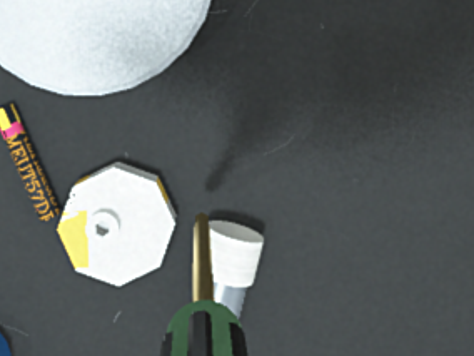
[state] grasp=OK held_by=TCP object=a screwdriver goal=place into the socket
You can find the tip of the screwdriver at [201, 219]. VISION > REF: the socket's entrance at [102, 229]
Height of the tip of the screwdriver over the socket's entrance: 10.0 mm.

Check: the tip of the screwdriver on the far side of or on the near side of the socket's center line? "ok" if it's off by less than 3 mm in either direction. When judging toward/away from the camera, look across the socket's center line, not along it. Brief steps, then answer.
Tip at [201, 219], socket at [102, 229]
Gap along the axis ≈ 10.0 mm
Pushed straight in, it lands at [201, 211]
Its miss has a component of 44.2 px to the near side
Scale that way ≈ 3.05 px/mm
Offset = 44.2 / 3.05 = 14.5 mm
Answer: near side
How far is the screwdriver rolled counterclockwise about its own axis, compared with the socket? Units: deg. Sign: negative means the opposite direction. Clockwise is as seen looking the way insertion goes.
-3
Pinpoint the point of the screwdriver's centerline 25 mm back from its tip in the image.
[202, 243]
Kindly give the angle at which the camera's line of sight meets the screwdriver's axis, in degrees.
15 degrees
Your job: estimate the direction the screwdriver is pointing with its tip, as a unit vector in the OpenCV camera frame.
[-0.02, 0.04, 1.00]
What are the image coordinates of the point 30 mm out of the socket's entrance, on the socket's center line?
[86, 259]
